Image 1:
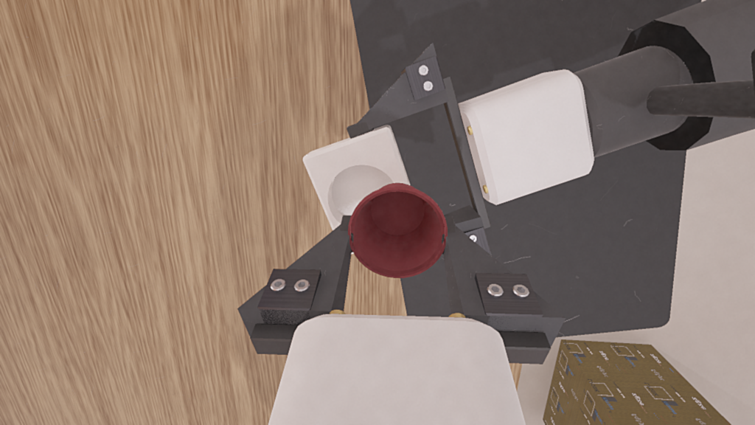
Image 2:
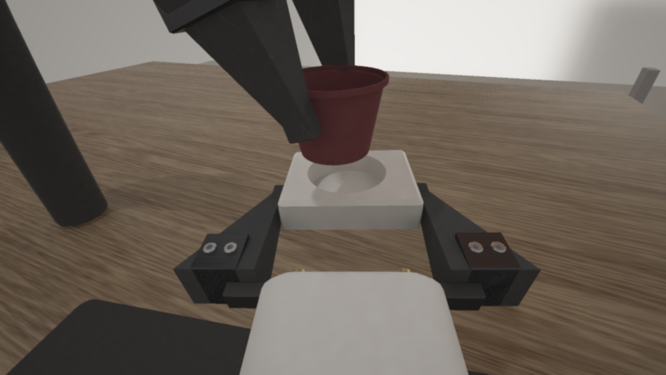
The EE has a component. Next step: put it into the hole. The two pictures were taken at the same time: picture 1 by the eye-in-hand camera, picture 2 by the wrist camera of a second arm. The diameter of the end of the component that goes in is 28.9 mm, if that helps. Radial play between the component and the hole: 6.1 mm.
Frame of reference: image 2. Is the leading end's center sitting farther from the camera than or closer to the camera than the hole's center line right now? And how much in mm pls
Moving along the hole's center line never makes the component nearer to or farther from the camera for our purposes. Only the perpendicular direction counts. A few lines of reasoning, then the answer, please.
Image 2: leading end at (335, 148), hole at (346, 170)
Image 1: leading end at (397, 210), hole at (362, 199)
Let g be the gap along the axis, d the offset away from image 2's camera, and s the offset to the right in image 2
s ≈ -5.0 mm
In image 2 it looks 9.4 mm out along the axis: 0.86 g + 0.51 d + 0.01 s = 9.4
In image 1 it looks 18.3 mm across the axis (right is positive): -0.78 d - 0.63 s = 18.3
Solving: g = 22.5 mm, d = -19.4 mm
Final answer: Closer, 19.4 mm
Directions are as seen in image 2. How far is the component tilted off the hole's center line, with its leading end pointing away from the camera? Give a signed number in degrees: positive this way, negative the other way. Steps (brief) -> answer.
If it were straight, the component would be seen about 64° from end-on
It's seen about 64° from end-on
Its tail end leans 64 - 64 = 0°
Final answer: 0
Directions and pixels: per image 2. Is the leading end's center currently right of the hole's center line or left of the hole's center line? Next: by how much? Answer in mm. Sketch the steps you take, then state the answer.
Leading end at (335, 148), hole at (346, 170)
Gap along the axis ≈ 22.6 mm
Pushed straight in, it lands at (337, 192)
Its miss has a component of 10.1 px left
Scale that way ≈ 2.01 px/mm
Offset = 10.1 / 2.01 = 5.0 mm
Final answer: Left, 5.0 mm
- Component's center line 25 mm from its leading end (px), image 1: (397, 230)
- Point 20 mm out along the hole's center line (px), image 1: (358, 212)
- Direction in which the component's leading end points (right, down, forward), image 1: [0.06, -0.32, 0.95]
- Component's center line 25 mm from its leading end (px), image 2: (332, 89)
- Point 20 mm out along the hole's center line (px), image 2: (345, 135)
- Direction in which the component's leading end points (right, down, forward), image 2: [0.04, 0.85, 0.53]
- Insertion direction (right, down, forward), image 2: [0.04, 0.85, 0.53]
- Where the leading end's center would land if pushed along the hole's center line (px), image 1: (397, 196)
